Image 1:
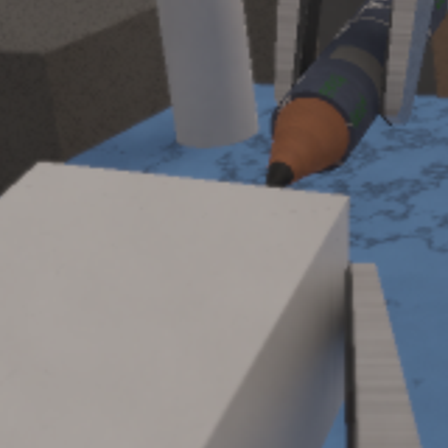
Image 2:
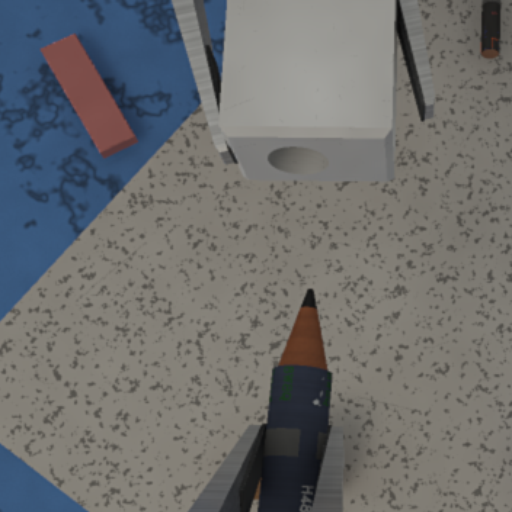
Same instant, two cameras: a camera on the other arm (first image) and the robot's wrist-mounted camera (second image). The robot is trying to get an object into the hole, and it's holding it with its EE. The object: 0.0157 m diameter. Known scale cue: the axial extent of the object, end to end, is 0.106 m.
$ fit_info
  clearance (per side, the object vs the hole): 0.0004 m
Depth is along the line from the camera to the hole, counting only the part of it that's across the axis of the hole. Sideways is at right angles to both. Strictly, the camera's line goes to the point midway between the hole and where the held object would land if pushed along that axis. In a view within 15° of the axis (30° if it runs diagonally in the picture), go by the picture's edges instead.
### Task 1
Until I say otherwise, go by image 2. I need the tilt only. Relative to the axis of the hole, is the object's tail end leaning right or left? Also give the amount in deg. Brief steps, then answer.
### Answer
Leading end at (310, 289)
50 mm back along its center line: (292, 476)
If it were straight, that would be at (302, 477)
The difference has a component of 9.9 px left
At about 3.97 px/mm, that's 9.9 / 3.97 = 2.5 mm
Its tail end leans asin(2.5 / 50) = 3° that way, so its leading end points right
=> left, 3 degrees
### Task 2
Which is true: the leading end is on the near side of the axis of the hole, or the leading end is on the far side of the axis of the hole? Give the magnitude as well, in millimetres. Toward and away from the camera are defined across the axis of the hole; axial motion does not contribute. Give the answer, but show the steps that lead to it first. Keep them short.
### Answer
Image 2: leading end at (310, 289), hole at (298, 161)
Image 1: leading end at (269, 189), hole at (225, 275)
Let g be the gap along the axis, d the offset away from image 2's camera, and s the offset to the right in image 2
s ≈ 4.8 mm
In image 2 it looks 33.0 mm out along the axis: 0.9 g + 0.44 d - 0.01 s = 33.0
In image 1 it looks 15.4 mm out along the axis: 0.55 g - 0.63 d - 0.54 s = 15.4
Solving: g = 35.5 mm, d = 2.5 mm
=> far side, 2.5 mm
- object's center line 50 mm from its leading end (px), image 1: (355, 75)
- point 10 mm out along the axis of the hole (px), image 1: (247, 243)
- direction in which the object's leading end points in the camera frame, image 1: [-0.29, 0.38, -0.88]
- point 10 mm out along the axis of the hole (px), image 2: (296, 195)
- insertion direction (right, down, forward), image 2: [0.02, -0.98, 0.19]
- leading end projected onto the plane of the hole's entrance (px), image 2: (315, 166)
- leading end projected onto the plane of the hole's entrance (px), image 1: (196, 292)
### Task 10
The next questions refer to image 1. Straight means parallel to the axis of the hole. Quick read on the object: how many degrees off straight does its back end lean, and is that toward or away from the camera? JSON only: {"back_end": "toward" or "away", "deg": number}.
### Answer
{"back_end": "toward", "deg": 3}
